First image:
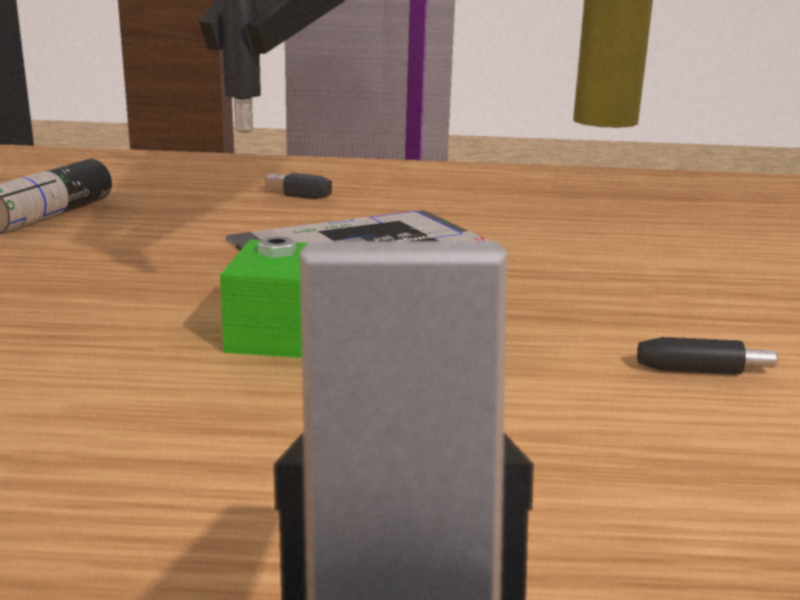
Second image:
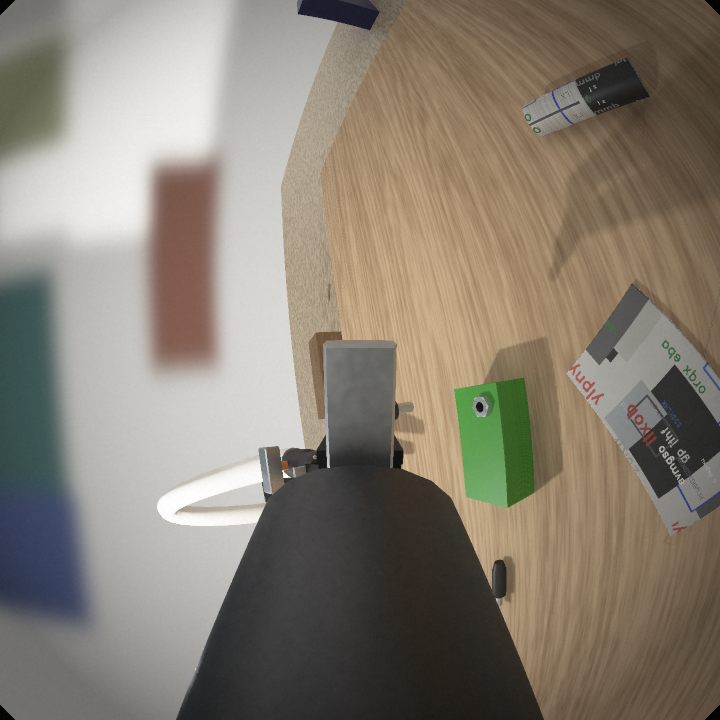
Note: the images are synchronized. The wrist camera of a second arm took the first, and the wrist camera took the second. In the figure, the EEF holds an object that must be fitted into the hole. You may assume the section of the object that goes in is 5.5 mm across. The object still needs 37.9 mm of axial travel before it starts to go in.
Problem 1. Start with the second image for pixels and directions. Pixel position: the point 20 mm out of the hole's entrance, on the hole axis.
(453, 413)

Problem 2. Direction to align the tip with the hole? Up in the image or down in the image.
Down

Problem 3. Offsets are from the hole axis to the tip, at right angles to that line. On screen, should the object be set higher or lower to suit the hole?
lower

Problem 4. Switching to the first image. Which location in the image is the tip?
(244, 131)

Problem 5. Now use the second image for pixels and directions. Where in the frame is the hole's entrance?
(479, 407)

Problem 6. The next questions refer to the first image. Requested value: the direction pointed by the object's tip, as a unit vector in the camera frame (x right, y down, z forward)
[-0.03, 0.93, 0.36]

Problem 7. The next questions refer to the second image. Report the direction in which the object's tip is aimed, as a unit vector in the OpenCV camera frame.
[0.92, -0.07, 0.39]

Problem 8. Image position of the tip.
(411, 406)

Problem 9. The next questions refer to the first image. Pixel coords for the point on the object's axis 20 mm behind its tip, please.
(241, 64)

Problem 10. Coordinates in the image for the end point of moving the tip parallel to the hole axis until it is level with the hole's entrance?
(248, 250)

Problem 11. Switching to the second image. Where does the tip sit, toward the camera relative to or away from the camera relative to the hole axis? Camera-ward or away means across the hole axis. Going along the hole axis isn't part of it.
Away

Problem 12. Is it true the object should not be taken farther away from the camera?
Yes

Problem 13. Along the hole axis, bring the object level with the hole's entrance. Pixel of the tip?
(465, 396)

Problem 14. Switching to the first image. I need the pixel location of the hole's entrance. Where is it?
(276, 241)

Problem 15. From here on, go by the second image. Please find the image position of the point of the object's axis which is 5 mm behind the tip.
(403, 407)

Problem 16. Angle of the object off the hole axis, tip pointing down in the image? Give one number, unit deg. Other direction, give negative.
0
